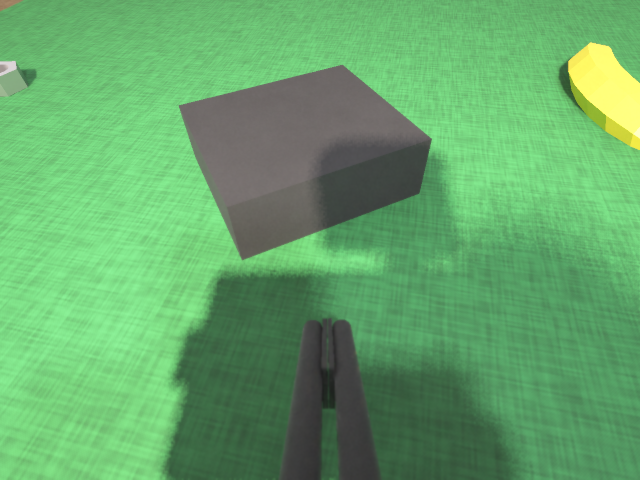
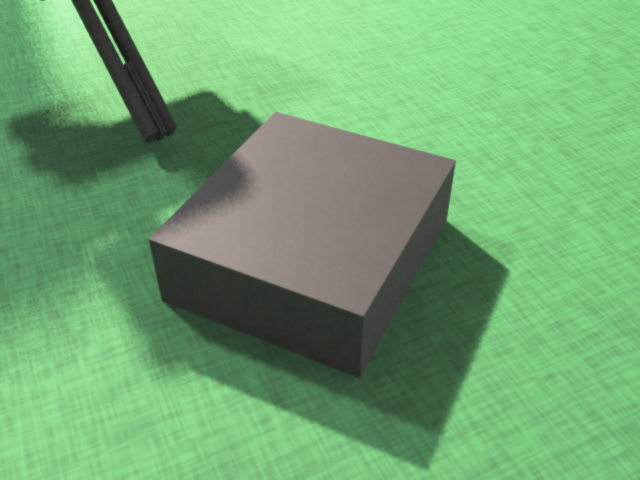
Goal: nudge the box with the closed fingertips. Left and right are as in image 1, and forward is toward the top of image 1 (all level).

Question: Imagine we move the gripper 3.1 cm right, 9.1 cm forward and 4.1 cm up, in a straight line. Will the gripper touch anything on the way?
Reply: No.

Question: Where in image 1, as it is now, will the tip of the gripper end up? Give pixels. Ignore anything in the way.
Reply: (399, 86)

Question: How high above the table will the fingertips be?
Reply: 5.3 cm

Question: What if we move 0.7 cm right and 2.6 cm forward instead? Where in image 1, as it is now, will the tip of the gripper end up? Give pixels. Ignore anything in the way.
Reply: (344, 270)
